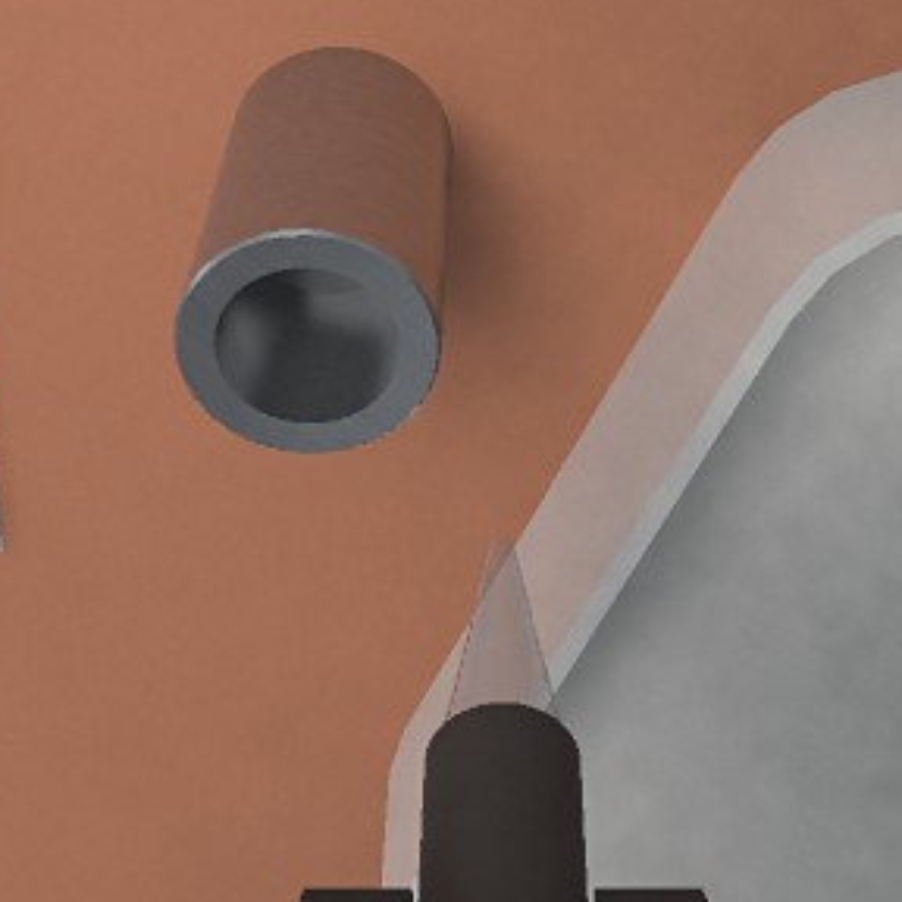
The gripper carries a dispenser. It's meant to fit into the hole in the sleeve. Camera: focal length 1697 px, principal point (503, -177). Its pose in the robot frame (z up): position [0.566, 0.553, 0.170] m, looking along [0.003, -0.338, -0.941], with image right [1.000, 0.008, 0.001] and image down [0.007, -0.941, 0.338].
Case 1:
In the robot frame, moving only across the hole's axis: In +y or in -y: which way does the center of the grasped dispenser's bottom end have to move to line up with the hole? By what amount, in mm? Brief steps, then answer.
Move right ≈ -18.7 mm, along [1.00, -0.08, 0.00]
Move away from the camera ≈ -3.3 mm, along [-0.08, -1.00, 0.00]
y: -18.7 × -0.08 + -3.3 × -1.0 = 4.8 mm
=> +y, 4.8 mm
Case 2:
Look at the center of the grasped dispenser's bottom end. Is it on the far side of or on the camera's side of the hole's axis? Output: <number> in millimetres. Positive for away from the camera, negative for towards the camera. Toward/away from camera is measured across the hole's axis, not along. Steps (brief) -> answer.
Tip at (502, 546), hole at (306, 347)
Gap along the axis ≈ 20.0 mm
Pushed straight in, it lands at (502, 390)
Its miss has a component of 29.0 px away from the camera
Scale that way ≈ 8.82 px/mm
Offset = 29.0 / 8.82 = 3.3 mm
=> 3.3
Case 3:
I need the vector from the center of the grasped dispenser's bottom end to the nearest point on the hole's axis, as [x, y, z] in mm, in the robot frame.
[-18.4, 4.8, 0.0]
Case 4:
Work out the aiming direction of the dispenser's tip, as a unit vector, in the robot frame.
[0.00, -0.02, -1.00]
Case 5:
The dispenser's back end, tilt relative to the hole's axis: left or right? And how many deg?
0 deg
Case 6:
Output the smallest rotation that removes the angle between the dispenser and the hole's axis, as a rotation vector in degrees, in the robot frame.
[1, 0, 0]
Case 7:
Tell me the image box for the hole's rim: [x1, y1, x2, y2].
[214, 268, 399, 423]
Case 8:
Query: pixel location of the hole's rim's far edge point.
(302, 423)
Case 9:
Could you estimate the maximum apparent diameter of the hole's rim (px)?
186 px
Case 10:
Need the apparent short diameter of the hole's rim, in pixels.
154 px
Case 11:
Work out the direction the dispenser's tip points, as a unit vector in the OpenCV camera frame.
[0.00, -0.32, 0.95]
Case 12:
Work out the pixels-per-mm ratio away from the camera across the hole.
8.9
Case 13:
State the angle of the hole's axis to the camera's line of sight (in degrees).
37 deg
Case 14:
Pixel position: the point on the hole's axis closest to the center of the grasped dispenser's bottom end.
(280, 498)
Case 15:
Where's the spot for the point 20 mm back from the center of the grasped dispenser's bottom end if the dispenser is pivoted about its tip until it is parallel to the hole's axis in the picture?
(502, 749)
